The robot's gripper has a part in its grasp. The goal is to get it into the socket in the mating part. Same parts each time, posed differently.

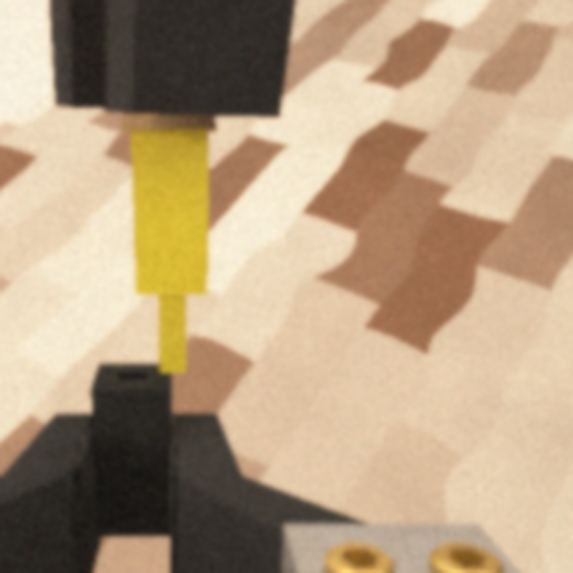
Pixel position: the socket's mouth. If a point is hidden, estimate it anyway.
(133, 375)

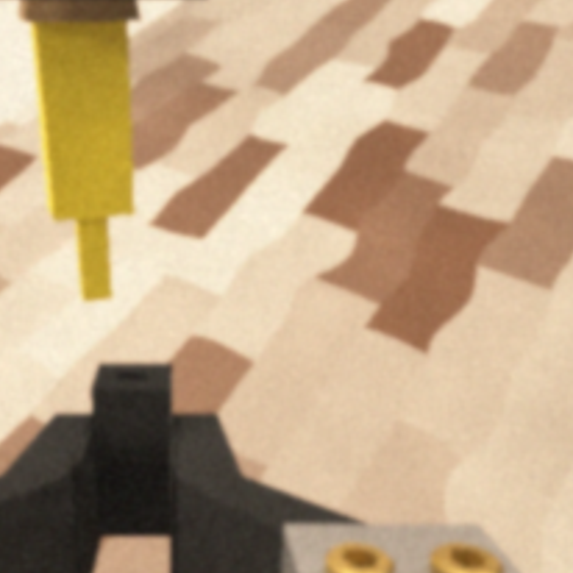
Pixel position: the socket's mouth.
(133, 375)

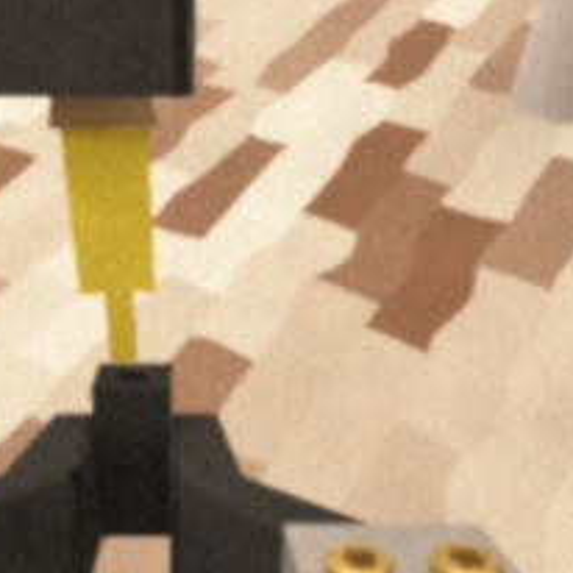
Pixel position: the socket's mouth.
(133, 375)

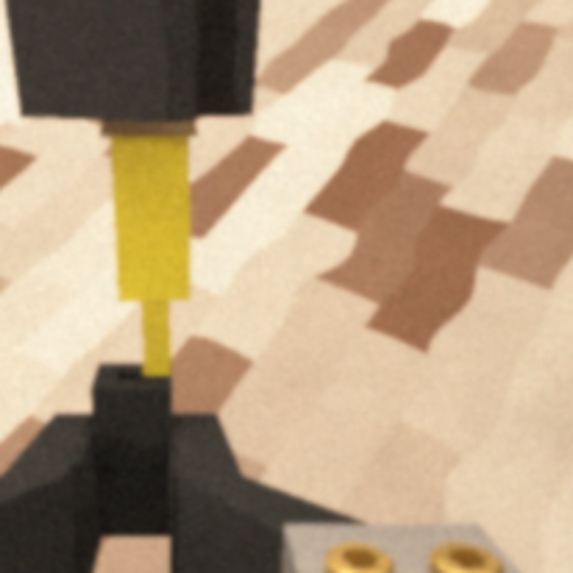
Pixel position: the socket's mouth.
(133, 375)

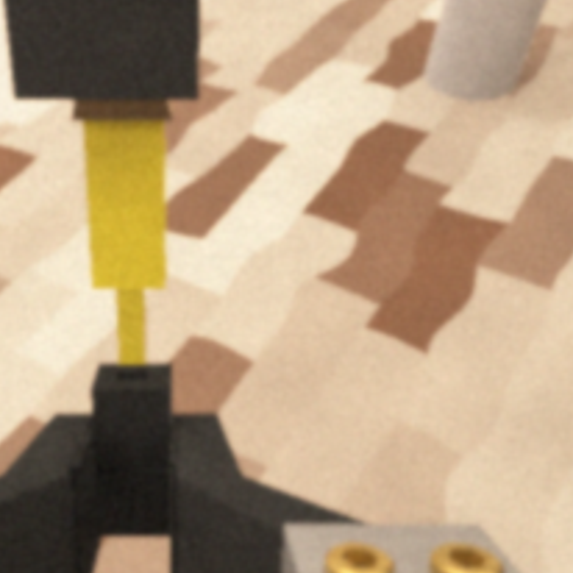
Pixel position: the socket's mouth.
(133, 375)

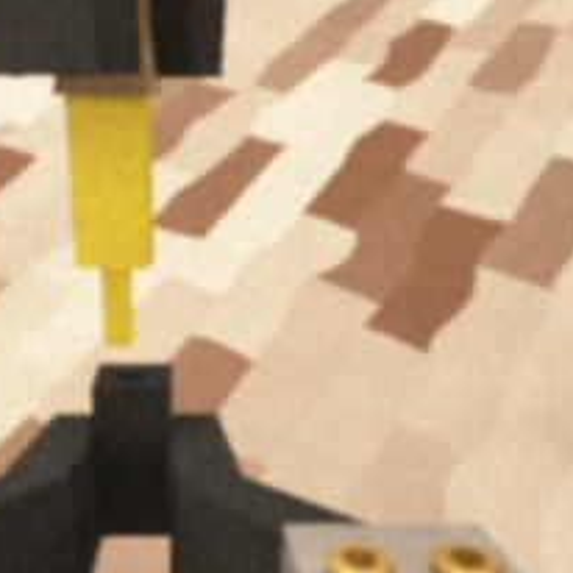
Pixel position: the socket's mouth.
(133, 375)
